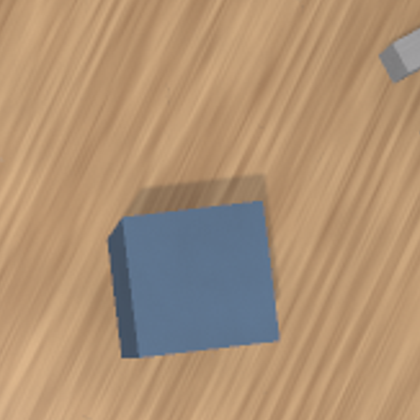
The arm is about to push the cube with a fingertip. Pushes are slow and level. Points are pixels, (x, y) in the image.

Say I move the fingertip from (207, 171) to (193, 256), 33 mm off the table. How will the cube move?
It slides along with almost no turn.
